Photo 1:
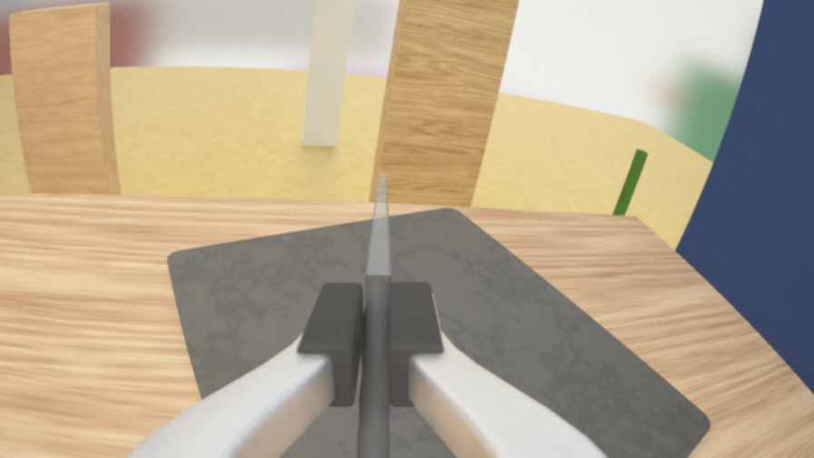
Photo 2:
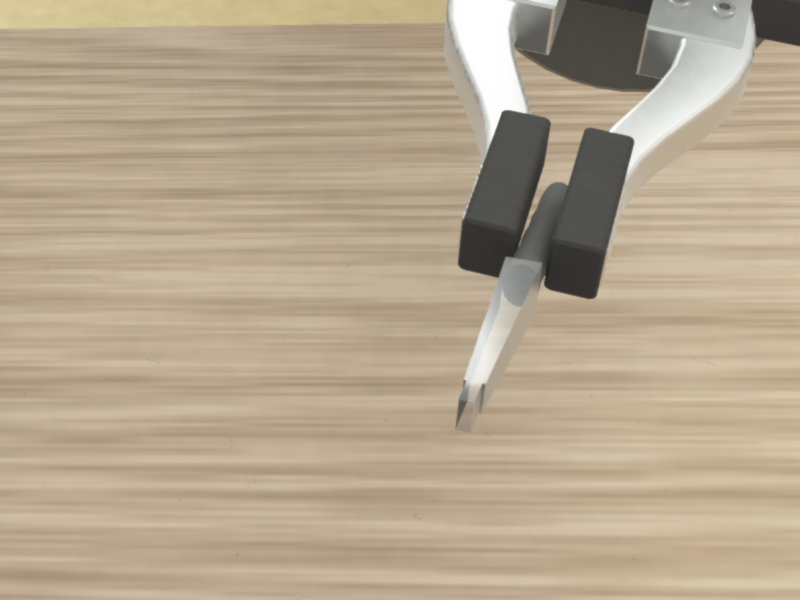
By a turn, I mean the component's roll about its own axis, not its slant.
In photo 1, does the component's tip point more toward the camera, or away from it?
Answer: away
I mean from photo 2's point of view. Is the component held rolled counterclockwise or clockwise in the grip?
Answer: counterclockwise
